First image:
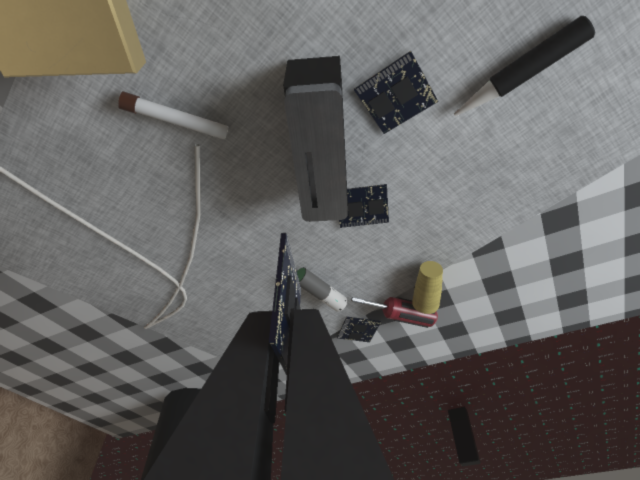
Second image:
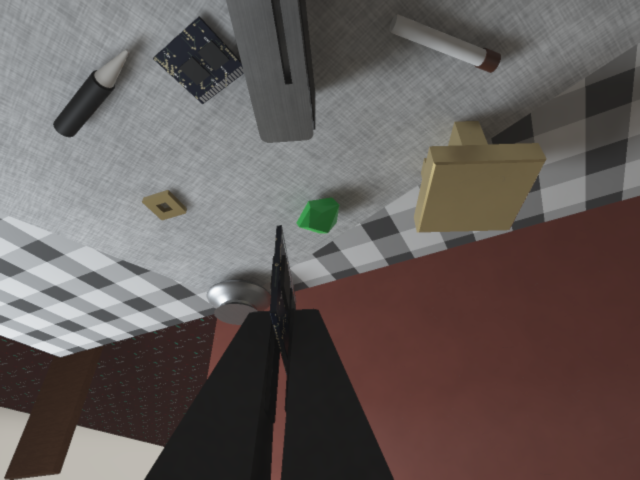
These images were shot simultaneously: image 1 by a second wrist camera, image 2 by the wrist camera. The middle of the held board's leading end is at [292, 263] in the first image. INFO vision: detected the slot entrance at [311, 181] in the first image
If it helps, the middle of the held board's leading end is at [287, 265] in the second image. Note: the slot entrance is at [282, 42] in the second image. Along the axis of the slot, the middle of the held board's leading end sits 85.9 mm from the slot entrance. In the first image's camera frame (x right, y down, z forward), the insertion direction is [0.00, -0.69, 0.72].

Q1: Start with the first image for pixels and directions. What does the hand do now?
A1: Tilt the held board's rear end 11° to the near side, pivoting on its leading end. Shift the held board 6.0 mm right and 29.7 mm to the far side. Then push it straight in.
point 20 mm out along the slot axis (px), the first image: [310, 205]
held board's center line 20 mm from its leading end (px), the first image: [287, 321]
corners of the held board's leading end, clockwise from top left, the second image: [276, 225], [281, 224], [296, 300], [291, 300]
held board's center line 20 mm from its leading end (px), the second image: [285, 314]
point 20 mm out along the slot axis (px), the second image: [279, 69]
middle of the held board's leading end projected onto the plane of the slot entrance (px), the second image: [295, 108]
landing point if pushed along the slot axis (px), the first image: [302, 129]
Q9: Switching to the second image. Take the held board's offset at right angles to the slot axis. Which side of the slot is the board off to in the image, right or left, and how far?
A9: Right, 7.8 mm
